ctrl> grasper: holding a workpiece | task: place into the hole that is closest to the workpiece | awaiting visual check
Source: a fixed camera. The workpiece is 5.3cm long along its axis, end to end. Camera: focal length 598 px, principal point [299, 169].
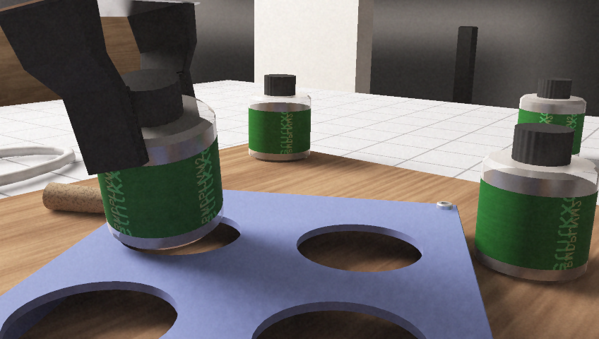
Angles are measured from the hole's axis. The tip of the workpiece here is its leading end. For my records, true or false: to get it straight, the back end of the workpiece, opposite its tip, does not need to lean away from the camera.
False
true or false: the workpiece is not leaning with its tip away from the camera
false
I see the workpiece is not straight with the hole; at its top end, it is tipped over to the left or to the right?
It is tipped to the left.
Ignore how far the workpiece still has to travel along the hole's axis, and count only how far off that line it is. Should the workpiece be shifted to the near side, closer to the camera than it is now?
No
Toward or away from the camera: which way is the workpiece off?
Toward the camera
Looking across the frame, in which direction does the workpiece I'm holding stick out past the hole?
To the left.
